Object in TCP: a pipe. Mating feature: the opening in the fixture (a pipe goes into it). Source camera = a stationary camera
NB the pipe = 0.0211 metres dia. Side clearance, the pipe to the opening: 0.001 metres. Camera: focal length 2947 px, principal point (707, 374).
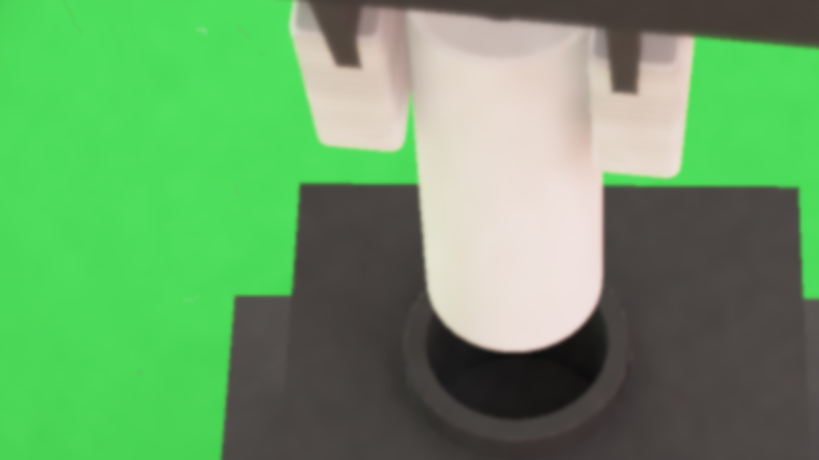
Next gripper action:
It's lined up and straight, so push it straight in.
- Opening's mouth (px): (517, 341)
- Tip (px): (514, 277)
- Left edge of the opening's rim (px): (425, 345)
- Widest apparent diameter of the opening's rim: 183 px
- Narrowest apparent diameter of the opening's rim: 153 px
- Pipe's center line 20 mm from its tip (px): (510, 182)
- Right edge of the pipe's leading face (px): (601, 274)
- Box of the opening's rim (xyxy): [425, 266, 607, 419]
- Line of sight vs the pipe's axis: 33.6°
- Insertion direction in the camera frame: [-0.03, 0.53, 0.85]
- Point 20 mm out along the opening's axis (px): (513, 252)
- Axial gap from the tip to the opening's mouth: 14.6 mm
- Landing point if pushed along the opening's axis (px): (517, 341)
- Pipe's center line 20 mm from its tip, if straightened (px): (510, 182)
